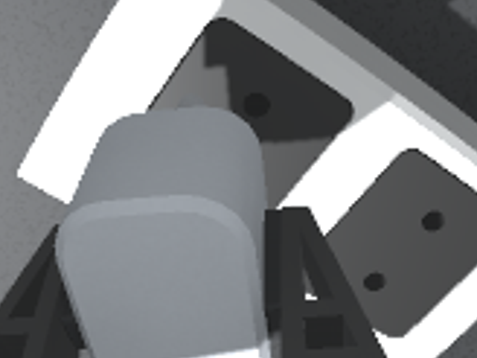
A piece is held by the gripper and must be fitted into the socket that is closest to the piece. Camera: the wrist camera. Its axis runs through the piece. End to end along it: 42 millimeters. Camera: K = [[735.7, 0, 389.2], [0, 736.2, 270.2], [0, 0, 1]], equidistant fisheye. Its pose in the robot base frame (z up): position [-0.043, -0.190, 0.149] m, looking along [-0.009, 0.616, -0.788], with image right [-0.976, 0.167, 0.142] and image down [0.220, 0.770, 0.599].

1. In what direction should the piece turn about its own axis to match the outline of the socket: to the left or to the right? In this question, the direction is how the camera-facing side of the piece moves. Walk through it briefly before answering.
Across its tip, its midline runs from [187, 156] to [211, 154]
Matched to the socket, that would run from [188, 148] to [209, 161]
So it's rolled about 40° to the left
Answer: Right
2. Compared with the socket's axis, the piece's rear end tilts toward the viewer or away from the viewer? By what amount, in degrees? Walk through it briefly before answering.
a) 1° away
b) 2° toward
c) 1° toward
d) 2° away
Tip at [199, 155]
30 mm back along its center line: [176, 264]
If it were straight, that would be at [183, 259]
The difference has a component of 5.3 px away from the viewer
At about 5.94 px/mm, that's 5.3 / 5.94 = 0.9 mm
Its rear end leans asin(0.9 / 30) = 2° that way, so its tip points toward the viewer
Answer: d
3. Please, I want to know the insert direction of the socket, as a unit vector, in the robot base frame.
[0.00, 0.00, -1.00]
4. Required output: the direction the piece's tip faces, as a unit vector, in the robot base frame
[-0.04, -0.02, -1.00]
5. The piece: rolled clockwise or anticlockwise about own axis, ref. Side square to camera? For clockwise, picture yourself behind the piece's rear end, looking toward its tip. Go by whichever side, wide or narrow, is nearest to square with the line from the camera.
Anticlockwise
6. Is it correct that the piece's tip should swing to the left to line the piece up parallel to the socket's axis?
Yes
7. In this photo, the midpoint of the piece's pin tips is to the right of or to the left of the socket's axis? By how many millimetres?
Left, 4.7 mm
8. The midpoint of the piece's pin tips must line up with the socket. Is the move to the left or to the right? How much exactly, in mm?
Right, 4.7 mm
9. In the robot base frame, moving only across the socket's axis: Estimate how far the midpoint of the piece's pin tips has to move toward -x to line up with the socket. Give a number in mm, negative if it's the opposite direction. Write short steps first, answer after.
Move to the right ≈ 4.7 mm, along [-0.92, 0.40, 0.00]
Move away from the viewer ≈ 3.5 mm, along [0.40, 0.92, 0.00]
x: 4.7 × -0.92 + 3.5 × 0.4 = -2.9 mm
Answer: 2.9
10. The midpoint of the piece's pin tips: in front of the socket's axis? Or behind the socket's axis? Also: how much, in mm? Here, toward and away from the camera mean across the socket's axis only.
In front, 3.5 mm
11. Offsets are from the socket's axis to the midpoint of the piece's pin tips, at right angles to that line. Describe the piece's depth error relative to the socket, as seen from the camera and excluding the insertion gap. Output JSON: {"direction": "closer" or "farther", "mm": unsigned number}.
{"direction": "closer", "mm": 3.5}
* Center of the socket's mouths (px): [227, 143]
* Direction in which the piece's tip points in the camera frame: [-0.11, -0.62, 0.78]
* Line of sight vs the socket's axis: 27°
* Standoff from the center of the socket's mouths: 12.6 mm
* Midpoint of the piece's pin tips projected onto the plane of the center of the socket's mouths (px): [204, 123]
